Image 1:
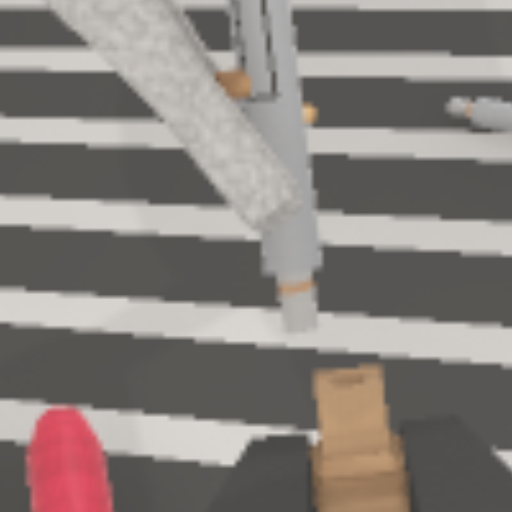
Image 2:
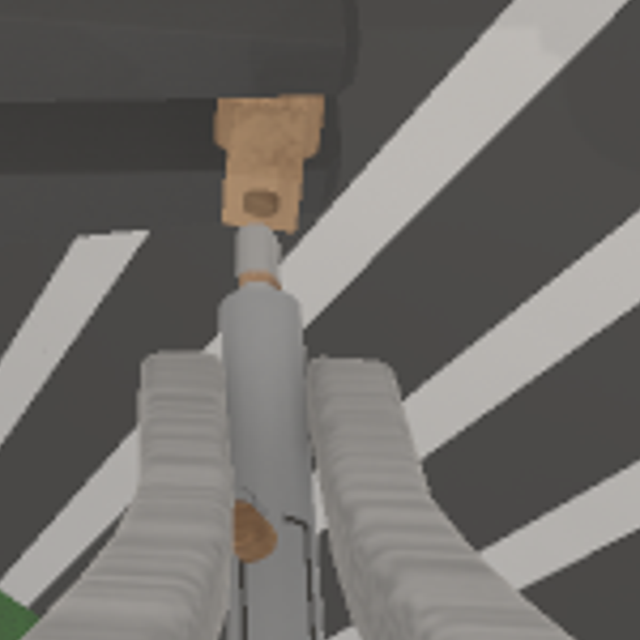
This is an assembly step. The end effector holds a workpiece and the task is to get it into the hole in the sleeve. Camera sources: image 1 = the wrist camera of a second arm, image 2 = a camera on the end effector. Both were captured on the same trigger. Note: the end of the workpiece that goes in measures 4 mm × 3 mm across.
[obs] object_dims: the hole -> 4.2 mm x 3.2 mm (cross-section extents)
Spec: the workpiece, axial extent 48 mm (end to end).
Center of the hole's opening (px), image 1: (348, 379)
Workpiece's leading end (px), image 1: (301, 329)
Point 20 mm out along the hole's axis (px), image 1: (328, 207)
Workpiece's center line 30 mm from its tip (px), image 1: (264, 50)
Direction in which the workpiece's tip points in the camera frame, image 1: [0.14, 0.94, 0.30]
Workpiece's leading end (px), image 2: (257, 237)
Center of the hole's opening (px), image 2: (260, 203)
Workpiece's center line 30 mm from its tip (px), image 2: (273, 599)
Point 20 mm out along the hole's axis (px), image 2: (241, 410)
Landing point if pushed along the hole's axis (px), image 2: (263, 172)
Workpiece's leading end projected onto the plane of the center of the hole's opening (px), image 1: (308, 384)
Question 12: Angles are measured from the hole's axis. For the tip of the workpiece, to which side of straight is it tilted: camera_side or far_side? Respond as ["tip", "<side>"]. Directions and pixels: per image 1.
["tip", "camera_side"]
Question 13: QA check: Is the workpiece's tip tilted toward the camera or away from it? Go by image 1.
The tip is tilted 6° toward the camera.
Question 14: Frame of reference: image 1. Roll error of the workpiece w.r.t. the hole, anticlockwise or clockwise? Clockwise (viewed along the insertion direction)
Anticlockwise
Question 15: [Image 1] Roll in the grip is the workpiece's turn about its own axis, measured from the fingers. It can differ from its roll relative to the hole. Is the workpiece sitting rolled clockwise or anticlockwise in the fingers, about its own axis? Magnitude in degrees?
Unclear from this view: probably between 4° anticlockwise and 37° anticlockwise. A closer look or another angle would help.
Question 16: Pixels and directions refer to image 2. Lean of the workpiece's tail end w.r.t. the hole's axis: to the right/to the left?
Right
